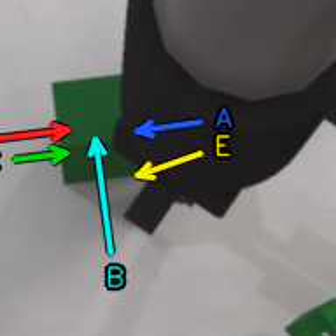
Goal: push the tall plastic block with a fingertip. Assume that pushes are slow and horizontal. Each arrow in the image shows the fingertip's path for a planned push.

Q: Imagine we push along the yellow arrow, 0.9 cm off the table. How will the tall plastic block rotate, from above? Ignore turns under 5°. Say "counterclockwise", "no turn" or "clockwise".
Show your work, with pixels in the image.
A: The push goes from [200, 153] to [137, 175].
In the image, it goes mostly left.
The center of mass is at [109, 130]. Projected to the push's height, it's at [108, 144].
The push's line passes below the center of mass.
Pushing left, below the center of mass, turns it clockwise.
Answer: clockwise
